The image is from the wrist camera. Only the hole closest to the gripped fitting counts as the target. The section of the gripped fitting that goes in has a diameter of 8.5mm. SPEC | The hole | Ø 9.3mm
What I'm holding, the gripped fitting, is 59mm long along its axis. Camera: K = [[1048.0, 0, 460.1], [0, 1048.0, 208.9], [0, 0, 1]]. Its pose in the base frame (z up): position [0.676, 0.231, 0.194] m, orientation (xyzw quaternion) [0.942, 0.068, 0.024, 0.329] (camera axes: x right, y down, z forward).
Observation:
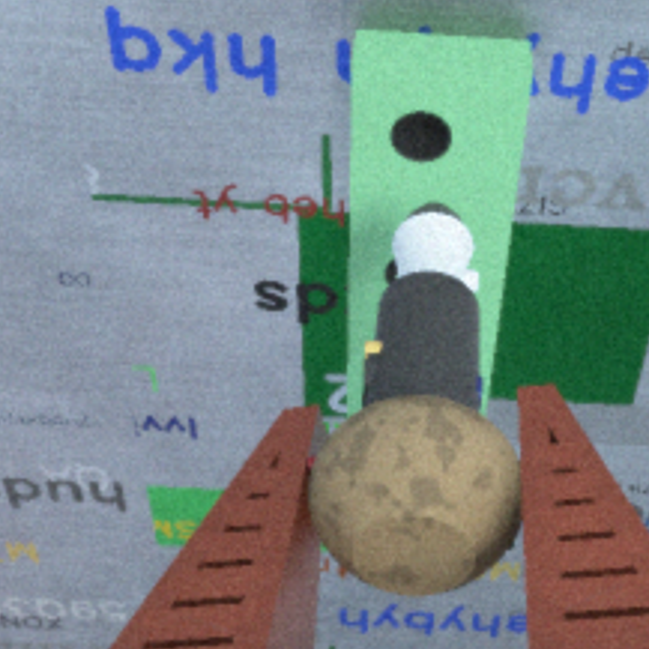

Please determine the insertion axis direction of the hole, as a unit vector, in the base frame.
[0.00, 0.00, -1.00]
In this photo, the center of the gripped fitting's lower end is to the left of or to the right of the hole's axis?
Right
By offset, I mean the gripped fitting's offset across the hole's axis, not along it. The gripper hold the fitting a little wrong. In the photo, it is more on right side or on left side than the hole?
Right side
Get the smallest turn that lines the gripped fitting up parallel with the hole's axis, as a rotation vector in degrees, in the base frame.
[5, 2, 0]
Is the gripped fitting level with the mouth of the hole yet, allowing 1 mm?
No
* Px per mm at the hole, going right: 6.3
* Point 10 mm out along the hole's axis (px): [419, 174]
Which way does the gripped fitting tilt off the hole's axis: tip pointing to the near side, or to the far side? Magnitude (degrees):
Far side, 5°
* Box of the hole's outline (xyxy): [392, 112, 450, 160]
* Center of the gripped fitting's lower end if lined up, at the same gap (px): [417, 218]
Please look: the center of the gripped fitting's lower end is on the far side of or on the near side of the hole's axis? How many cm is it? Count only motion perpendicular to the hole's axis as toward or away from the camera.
0.0 cm
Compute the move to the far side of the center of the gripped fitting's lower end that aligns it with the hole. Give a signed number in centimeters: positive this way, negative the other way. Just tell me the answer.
0.0
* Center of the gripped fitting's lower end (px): [434, 218]
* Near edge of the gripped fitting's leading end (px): [435, 201]
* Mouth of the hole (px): [421, 137]
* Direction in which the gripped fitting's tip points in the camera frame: [0.01, -0.55, 0.83]
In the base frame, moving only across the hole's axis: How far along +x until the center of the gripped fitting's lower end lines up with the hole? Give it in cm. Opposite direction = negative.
-0.2
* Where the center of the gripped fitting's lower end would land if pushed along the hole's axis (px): [437, 137]
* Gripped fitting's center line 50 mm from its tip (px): [418, 487]
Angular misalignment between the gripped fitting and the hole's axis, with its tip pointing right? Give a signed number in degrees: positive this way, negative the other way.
1
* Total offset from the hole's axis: 0.3 cm
